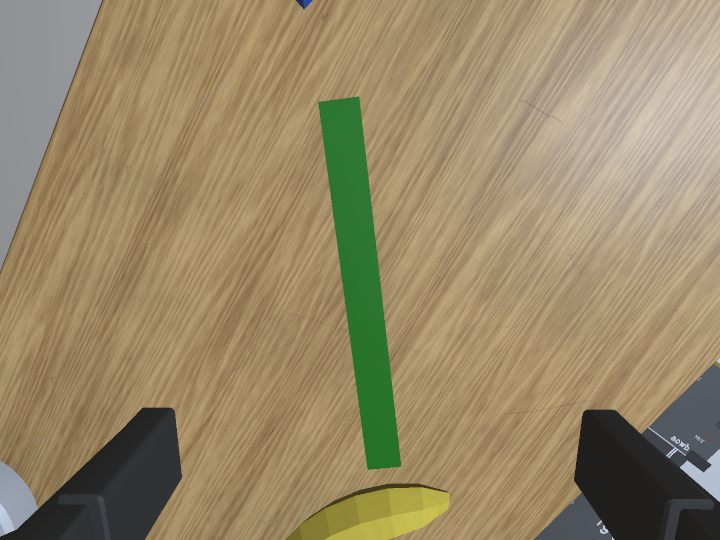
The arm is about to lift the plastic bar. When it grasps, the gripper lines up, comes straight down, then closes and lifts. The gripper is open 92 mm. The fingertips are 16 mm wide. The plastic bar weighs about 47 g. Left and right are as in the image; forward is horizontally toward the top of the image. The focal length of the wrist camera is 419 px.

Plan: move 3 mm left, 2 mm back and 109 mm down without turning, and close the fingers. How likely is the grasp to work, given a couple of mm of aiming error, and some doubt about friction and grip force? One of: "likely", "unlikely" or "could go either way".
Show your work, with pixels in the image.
Open fingertips: [269, 306] and [458, 307]
Their height above the table: 20 mm
Way in: clear.
Between the pads: nothing. They close 5 mm short of it.
Answer: unlikely

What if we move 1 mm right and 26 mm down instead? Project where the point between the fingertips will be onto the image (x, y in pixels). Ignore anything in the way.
[379, 389]

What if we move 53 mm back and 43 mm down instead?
[372, 499]

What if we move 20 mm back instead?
[376, 516]

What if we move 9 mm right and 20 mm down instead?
[406, 399]

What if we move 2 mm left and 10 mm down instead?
[369, 420]

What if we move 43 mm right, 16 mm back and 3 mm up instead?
[562, 513]

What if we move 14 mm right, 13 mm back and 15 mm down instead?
[426, 453]

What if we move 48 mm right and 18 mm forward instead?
[594, 373]
